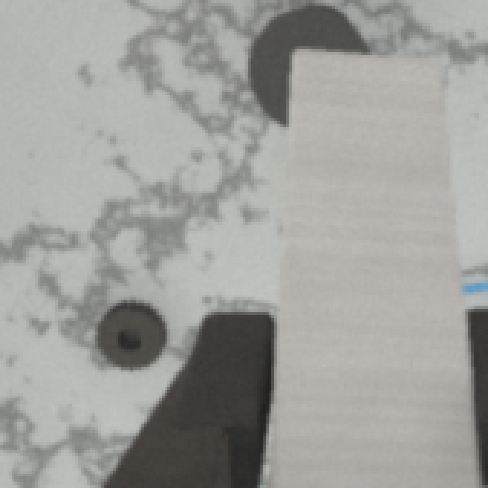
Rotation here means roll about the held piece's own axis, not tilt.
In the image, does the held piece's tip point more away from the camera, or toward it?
away

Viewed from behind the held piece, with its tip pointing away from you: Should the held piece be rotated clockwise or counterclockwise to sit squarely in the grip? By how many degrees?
counterclockwise, 6°
